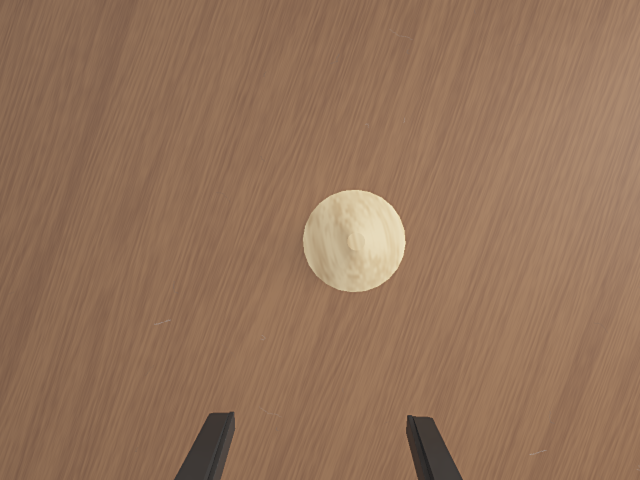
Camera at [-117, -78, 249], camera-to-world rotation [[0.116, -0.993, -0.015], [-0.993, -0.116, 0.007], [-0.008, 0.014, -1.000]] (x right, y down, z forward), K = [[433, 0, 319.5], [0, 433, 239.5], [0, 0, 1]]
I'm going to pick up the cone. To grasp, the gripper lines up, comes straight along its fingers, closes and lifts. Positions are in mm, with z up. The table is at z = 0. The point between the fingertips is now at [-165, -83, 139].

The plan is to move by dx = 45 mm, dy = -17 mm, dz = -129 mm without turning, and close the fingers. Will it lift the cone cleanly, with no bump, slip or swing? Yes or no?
No
